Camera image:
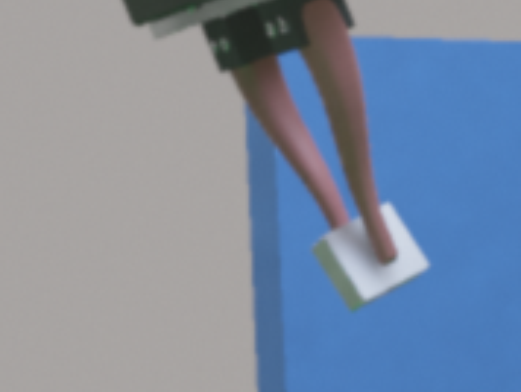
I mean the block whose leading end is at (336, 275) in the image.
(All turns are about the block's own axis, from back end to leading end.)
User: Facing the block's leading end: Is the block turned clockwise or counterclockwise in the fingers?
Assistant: Counterclockwise
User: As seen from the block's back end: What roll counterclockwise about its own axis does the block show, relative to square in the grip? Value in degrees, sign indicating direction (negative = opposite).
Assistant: -18
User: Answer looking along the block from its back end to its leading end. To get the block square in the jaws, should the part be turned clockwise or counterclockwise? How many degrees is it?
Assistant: Counterclockwise, 18°
